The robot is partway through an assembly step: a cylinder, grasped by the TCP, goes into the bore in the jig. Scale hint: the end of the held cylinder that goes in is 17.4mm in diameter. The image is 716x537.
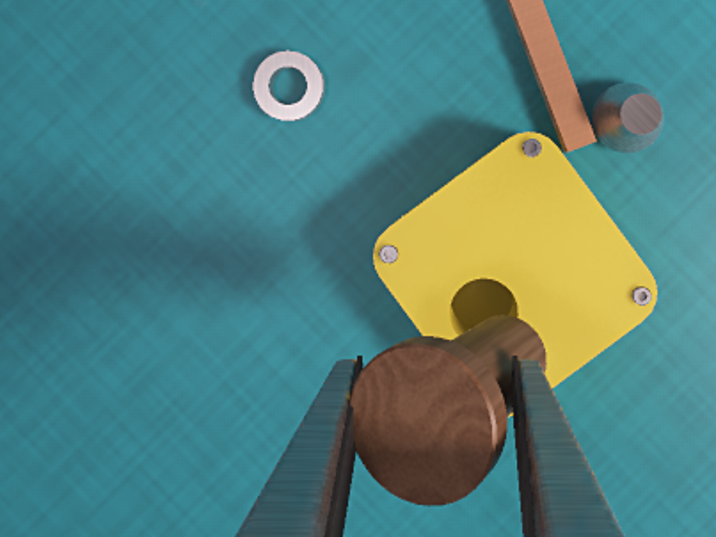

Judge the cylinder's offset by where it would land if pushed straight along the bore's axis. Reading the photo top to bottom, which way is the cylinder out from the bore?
Toward the bottom
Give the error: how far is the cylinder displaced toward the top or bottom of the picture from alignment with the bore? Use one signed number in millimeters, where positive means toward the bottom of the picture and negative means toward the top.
+2.1 mm
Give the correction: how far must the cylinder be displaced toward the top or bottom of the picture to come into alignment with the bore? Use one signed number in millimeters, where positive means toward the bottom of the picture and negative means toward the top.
-2.1 mm
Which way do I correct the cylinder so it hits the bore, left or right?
left
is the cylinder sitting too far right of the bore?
yes
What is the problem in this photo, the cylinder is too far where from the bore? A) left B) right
B
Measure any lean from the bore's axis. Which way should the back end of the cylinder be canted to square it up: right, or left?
It should be canted right.
